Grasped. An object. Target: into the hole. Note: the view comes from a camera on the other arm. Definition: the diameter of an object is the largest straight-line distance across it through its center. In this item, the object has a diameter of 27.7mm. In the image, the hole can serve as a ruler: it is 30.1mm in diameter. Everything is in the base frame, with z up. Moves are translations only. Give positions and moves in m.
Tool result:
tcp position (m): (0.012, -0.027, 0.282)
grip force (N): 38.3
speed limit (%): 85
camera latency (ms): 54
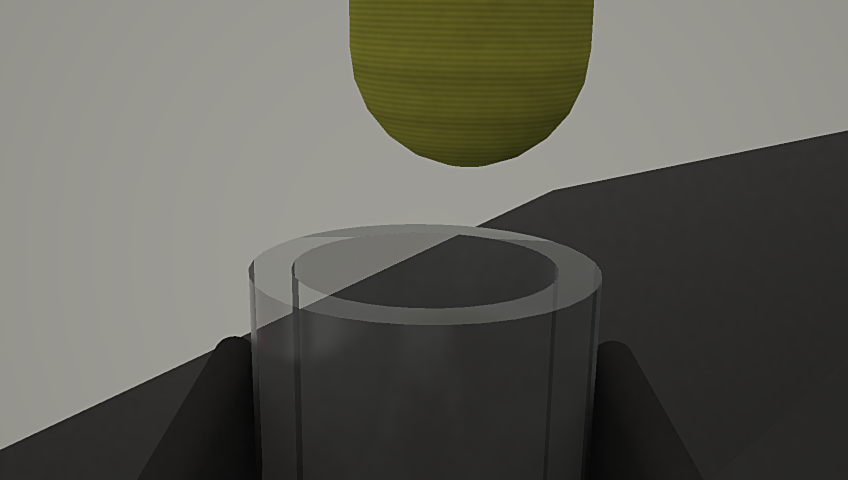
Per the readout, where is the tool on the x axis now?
0.012
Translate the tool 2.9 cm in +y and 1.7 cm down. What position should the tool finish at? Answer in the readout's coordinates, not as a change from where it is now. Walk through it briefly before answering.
Now at (0.012, -0.027, 0.282)
Move by (0.000, 0.029, -0.017)
x: 0.012 + 0.000 = 0.012
y: -0.027 + 0.029 = 0.002
z: 0.282 - 0.017 = 0.265
Final answer: (0.012, 0.002, 0.265)
